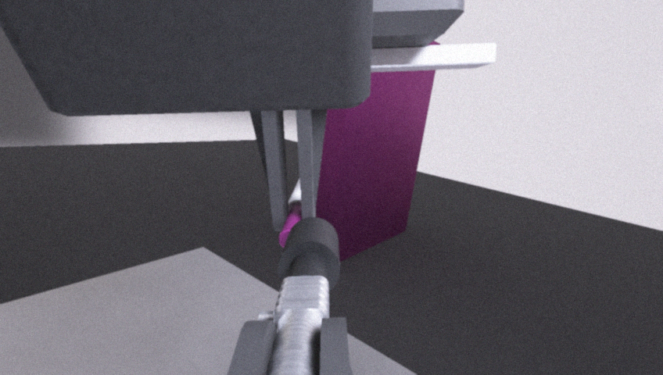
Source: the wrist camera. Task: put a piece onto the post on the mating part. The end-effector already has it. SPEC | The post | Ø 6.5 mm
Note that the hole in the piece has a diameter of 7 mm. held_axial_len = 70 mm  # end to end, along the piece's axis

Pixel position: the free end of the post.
[288, 239]

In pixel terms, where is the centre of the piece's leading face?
[312, 241]

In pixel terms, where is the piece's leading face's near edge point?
[318, 217]

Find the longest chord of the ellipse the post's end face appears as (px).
18 px

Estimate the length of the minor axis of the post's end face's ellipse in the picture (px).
17 px

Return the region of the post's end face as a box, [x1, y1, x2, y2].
[279, 231, 297, 248]

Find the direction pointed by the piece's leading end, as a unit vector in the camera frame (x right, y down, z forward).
[0.00, -0.22, 0.98]

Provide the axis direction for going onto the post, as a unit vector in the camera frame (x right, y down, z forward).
[0.00, -0.22, 0.98]

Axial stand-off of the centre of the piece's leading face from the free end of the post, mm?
2.9 mm

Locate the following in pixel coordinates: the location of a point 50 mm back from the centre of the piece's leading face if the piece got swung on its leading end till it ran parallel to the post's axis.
[298, 345]

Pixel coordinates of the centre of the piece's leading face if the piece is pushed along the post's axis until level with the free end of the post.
[313, 238]

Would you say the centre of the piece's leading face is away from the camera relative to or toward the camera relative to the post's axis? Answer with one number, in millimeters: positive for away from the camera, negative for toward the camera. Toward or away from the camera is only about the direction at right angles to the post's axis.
-2.3
